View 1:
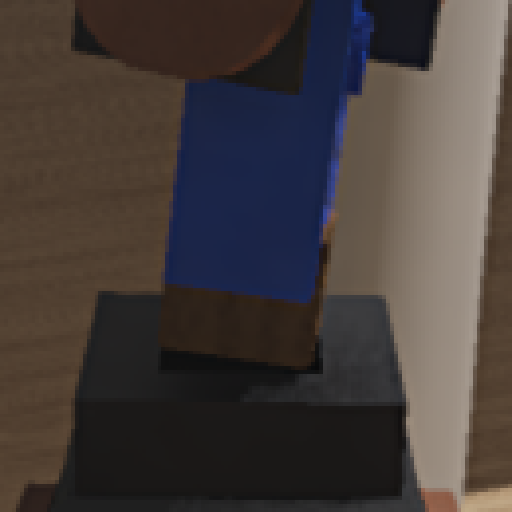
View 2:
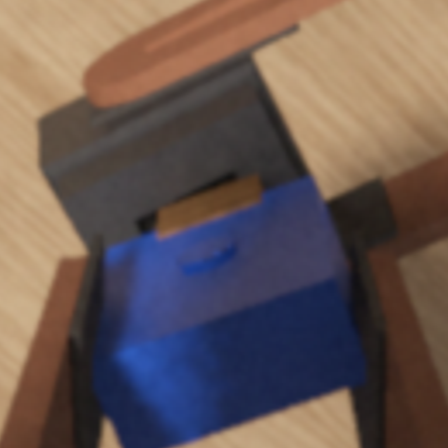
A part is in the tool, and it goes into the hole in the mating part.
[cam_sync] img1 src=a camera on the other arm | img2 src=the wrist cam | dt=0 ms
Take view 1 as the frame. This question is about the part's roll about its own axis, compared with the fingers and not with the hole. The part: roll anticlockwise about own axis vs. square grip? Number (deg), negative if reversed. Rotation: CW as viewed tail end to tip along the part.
20
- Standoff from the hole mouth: 0.11 cm
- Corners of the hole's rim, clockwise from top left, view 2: [133, 221], [234, 169], [282, 261], [184, 311]
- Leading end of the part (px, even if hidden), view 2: [227, 236]
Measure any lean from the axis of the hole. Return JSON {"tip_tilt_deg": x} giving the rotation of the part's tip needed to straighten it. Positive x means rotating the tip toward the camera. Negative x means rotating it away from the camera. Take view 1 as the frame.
{"tip_tilt_deg": -5}
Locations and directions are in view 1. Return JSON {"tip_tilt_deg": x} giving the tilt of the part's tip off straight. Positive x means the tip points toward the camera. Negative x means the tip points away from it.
{"tip_tilt_deg": 5}
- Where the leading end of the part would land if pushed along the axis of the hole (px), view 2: [226, 233]
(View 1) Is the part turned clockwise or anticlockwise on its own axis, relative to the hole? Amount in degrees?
Clockwise, 6°
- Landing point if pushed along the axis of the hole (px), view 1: [240, 353]
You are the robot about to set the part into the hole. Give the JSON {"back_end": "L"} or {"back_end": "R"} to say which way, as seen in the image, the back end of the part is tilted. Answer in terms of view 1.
{"back_end": "R"}
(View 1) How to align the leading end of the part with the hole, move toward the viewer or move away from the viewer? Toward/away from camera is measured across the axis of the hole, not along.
Away
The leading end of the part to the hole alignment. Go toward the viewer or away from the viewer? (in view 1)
Away
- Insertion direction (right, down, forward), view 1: [-0.01, 0.90, 0.43]
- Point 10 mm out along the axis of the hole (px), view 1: [243, 210]
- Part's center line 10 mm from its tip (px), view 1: [259, 201]
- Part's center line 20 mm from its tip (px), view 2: [228, 304]
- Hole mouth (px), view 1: [241, 343]
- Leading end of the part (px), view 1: [240, 339]
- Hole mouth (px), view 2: [208, 241]
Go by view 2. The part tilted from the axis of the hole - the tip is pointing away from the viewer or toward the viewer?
Away
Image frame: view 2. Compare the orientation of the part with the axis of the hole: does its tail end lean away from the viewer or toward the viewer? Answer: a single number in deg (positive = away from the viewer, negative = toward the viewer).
-6
